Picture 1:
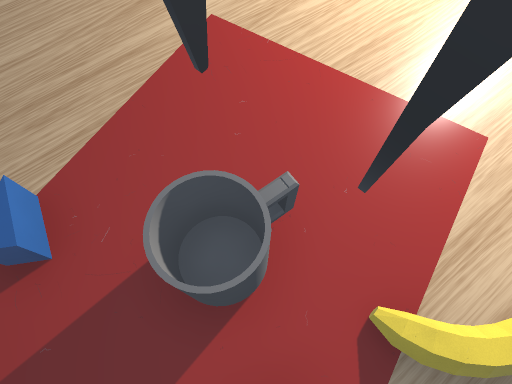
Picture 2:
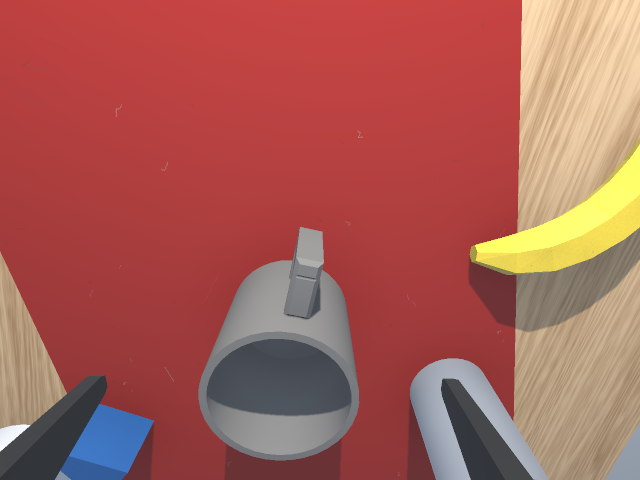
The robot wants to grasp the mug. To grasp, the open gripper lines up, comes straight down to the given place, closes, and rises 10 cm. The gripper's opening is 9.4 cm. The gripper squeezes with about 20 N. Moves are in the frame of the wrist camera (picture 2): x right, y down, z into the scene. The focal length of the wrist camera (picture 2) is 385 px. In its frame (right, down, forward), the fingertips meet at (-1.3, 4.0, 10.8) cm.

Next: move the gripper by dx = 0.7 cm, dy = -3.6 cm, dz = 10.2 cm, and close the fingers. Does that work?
Yes

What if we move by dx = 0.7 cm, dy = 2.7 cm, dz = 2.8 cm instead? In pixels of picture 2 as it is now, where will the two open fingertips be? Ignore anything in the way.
(171, 427) and (437, 429)

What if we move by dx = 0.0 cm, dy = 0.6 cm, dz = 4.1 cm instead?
(164, 357) and (408, 359)

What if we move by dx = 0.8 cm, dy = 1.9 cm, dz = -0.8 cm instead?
(120, 466) and (482, 468)

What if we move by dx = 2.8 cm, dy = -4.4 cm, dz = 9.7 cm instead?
(261, 230) and (437, 233)

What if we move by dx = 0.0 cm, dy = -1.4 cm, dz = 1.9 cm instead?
(138, 317) and (423, 321)

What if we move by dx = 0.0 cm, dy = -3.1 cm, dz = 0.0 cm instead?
(106, 271) and (441, 275)
